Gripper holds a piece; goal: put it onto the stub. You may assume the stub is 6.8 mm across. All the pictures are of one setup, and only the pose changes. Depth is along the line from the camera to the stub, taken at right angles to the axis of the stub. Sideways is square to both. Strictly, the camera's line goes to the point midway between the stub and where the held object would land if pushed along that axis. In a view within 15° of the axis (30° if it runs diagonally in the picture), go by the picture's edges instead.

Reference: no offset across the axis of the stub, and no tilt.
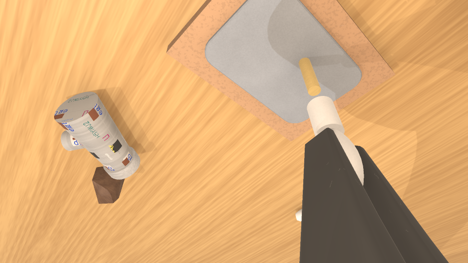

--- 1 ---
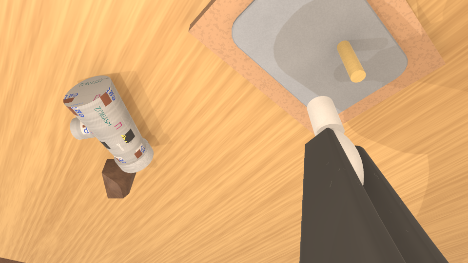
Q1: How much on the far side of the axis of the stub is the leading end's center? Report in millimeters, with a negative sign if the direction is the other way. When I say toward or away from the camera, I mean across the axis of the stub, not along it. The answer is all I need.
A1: 8.3

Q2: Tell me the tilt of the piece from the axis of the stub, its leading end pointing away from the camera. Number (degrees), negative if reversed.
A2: -2

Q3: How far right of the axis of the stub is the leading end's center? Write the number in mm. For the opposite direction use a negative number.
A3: -20.6
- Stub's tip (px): [358, 76]
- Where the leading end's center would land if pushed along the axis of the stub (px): [319, 105]
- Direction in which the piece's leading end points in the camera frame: [-0.03, -0.72, 0.70]

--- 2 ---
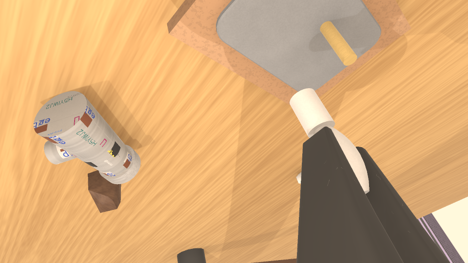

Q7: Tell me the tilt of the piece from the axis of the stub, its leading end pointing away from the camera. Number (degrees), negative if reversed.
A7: -6

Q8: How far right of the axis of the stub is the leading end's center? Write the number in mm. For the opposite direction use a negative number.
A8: -27.1
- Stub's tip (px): [350, 60]
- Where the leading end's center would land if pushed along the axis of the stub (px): [295, 85]
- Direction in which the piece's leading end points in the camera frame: [-0.33, -0.80, 0.50]

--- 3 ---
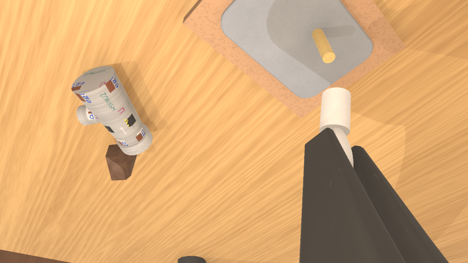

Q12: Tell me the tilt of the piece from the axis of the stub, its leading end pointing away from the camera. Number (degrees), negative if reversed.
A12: -10

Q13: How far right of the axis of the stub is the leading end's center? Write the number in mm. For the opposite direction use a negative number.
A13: -4.1
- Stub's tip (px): [328, 57]
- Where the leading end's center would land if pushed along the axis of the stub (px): [321, 60]
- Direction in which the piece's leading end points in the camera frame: [0.19, -0.89, 0.42]

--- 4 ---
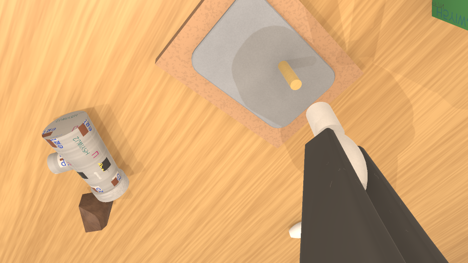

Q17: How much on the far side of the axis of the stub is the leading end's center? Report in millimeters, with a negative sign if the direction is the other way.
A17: 3.8

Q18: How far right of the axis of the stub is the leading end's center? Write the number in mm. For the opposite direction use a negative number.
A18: 1.6
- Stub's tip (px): [296, 84]
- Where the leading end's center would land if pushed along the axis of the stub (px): [301, 87]
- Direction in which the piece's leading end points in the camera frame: [-0.04, -0.61, 0.79]
